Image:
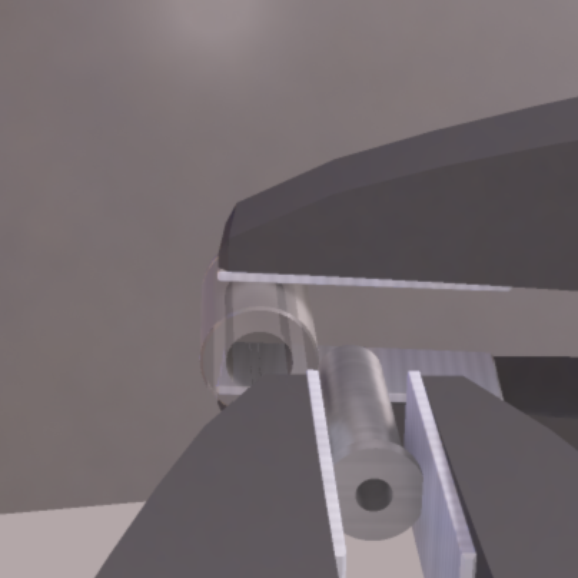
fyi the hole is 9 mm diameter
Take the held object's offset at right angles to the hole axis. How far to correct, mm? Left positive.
11.5 mm
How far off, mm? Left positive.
-11.5 mm
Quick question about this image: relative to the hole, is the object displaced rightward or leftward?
It's displaced rightward.
